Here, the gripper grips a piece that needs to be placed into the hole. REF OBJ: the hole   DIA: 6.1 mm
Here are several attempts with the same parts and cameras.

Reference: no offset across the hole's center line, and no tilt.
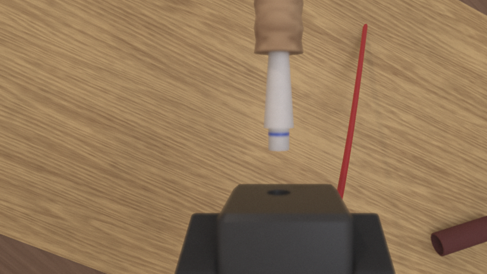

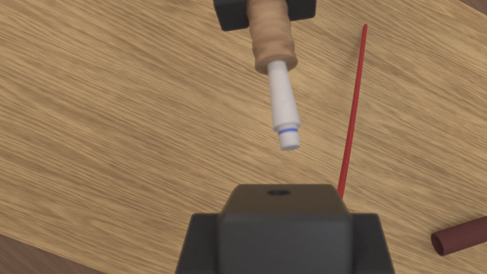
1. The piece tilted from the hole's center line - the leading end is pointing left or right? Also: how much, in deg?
9 degrees right

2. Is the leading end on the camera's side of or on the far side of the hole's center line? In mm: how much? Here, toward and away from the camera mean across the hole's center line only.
3.0 mm to the far side

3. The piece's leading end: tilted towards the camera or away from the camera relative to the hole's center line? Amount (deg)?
23 degrees towards

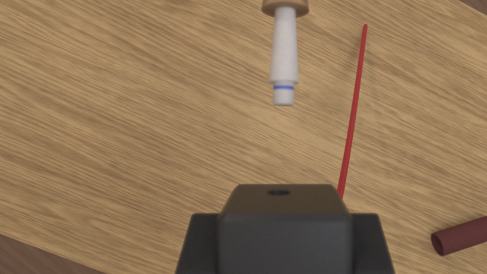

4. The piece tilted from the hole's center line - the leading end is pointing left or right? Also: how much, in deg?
1 degree left

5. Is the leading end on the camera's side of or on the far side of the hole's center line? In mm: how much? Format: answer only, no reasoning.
0.1 mm to the camera's side

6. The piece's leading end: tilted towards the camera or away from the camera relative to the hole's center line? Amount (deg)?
7 degrees towards

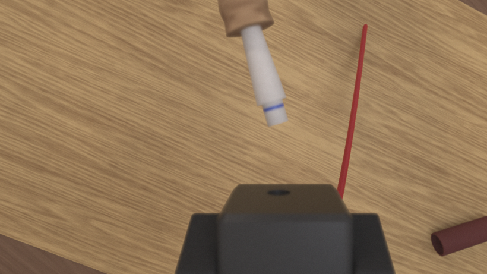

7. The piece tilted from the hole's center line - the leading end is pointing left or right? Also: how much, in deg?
16 degrees right

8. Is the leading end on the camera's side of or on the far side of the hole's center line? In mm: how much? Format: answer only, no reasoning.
1.4 mm to the camera's side

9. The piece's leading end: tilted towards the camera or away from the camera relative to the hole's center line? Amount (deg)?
2 degrees towards

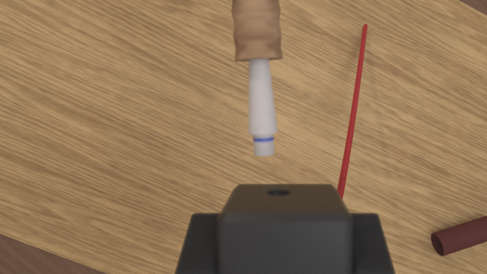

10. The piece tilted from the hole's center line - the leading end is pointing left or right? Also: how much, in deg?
3 degrees right

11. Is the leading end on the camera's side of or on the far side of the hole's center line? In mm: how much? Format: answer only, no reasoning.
2.6 mm to the far side

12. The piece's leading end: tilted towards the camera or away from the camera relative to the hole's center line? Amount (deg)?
2 degrees away

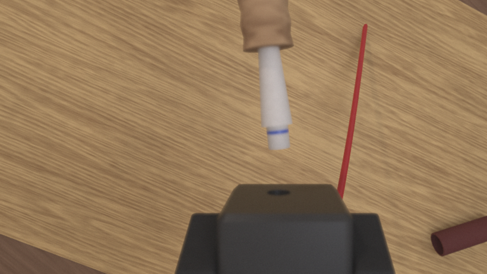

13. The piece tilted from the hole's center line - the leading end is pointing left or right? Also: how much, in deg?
6 degrees right

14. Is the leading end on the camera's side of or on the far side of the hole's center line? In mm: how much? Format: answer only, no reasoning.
3.5 mm to the camera's side

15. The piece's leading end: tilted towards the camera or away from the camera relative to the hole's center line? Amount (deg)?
1 degree towards
